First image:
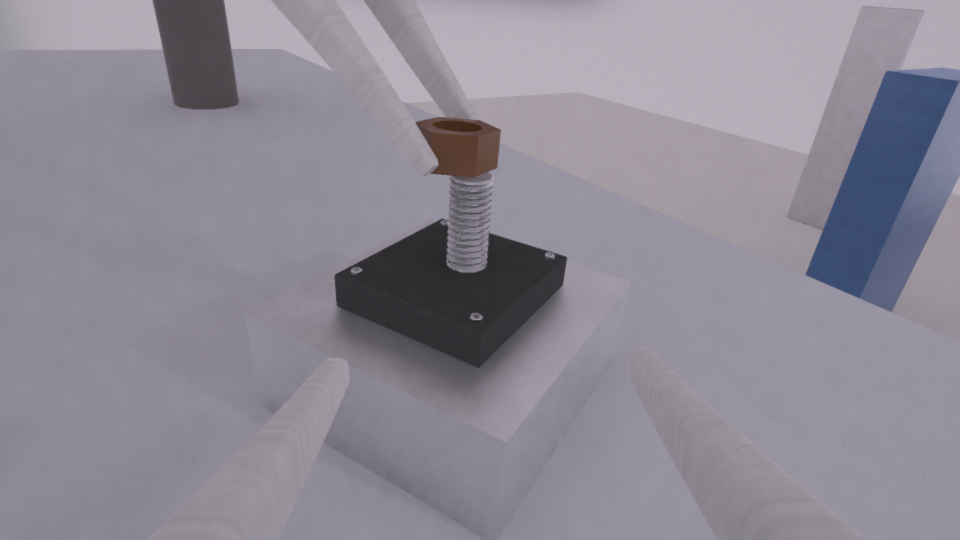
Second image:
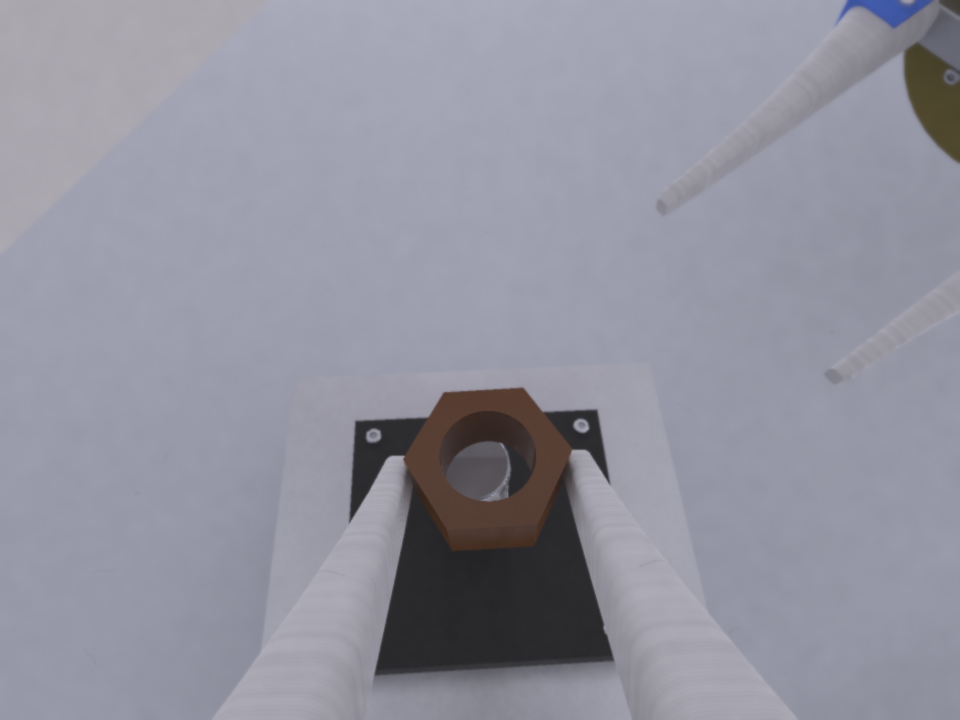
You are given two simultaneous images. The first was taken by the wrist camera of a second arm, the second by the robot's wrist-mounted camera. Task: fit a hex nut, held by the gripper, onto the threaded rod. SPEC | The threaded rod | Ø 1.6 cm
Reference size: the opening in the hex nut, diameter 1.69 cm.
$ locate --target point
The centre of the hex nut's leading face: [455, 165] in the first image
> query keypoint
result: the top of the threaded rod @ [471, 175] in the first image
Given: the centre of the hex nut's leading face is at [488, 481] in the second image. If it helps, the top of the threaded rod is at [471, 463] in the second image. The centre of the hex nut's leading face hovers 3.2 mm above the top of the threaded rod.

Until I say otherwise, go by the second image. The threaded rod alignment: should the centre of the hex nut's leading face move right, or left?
Left
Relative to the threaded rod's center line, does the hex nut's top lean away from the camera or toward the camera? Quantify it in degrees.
0°
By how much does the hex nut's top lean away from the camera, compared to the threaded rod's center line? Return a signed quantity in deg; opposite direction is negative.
0
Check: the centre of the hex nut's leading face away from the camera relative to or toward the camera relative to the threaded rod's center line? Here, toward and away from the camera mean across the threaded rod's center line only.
Toward
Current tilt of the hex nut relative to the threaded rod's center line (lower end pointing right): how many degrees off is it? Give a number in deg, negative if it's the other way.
2
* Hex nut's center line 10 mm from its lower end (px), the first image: [456, 136]
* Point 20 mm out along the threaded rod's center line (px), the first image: [475, 117]
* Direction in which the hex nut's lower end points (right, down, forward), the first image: [-0.08, 0.89, 0.45]
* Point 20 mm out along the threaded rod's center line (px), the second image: [470, 419]
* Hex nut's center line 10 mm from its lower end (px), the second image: [488, 462]
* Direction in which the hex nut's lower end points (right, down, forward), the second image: [0.02, 0.52, 0.85]
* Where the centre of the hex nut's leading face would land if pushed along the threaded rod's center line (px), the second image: [488, 487]
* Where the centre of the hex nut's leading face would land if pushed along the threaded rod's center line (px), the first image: [454, 173]
